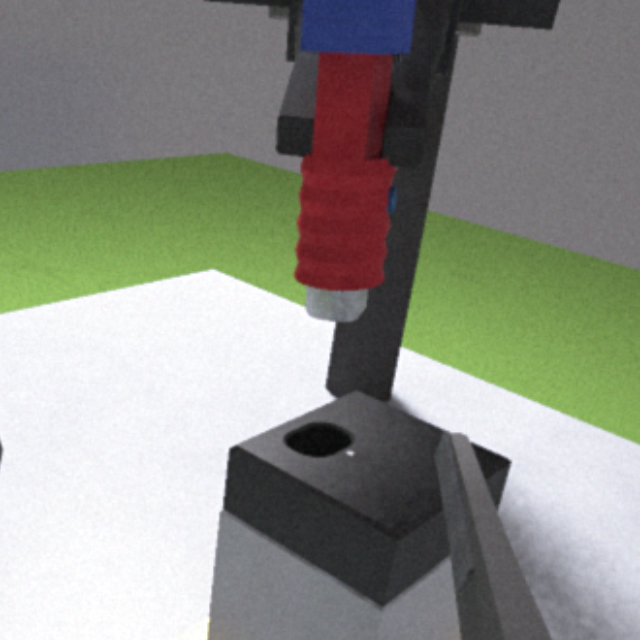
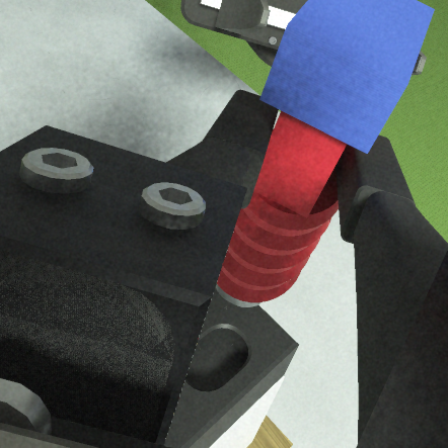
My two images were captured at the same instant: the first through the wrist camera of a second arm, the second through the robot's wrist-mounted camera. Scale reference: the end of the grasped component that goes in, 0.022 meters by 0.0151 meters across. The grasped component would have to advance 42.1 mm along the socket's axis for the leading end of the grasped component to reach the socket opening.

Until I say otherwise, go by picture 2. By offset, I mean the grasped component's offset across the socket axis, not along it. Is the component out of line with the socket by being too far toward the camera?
No

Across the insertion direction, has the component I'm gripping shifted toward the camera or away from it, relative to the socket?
It has shifted away from the camera.

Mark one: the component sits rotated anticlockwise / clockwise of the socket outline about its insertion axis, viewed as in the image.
anticlockwise

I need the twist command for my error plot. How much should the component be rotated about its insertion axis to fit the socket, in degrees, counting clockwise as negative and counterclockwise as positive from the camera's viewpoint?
-23°

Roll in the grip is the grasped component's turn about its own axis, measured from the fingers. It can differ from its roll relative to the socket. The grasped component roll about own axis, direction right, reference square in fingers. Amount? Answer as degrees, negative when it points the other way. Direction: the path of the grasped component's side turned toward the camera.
-10

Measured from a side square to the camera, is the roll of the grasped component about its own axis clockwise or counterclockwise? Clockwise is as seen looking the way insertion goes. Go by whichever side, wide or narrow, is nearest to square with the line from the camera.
clockwise

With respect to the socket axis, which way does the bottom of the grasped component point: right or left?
left

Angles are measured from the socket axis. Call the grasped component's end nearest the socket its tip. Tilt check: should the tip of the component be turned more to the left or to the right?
right

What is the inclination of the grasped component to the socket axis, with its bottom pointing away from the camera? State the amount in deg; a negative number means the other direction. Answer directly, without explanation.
2

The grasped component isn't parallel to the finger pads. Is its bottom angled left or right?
left

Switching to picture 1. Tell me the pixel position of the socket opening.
x=319, y=438

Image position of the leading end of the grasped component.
x=336, y=310

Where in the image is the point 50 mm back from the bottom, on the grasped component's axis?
x=351, y=122

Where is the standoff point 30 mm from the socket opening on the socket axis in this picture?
x=334, y=348

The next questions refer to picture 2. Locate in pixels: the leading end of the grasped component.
x=247, y=272

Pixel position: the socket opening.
x=215, y=356

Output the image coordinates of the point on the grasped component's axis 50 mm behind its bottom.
x=309, y=143

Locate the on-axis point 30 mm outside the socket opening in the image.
x=233, y=302

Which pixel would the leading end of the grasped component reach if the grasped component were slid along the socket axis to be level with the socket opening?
x=221, y=351

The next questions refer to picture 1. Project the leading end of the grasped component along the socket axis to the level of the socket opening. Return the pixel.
x=315, y=441
